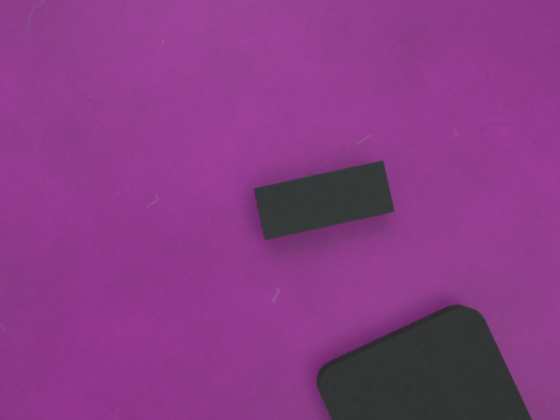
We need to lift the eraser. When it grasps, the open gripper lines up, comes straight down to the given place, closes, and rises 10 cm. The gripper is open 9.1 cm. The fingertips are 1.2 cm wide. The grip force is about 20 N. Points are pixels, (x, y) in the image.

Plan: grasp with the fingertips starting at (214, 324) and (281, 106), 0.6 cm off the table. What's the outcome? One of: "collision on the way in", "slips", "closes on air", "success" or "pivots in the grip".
slips
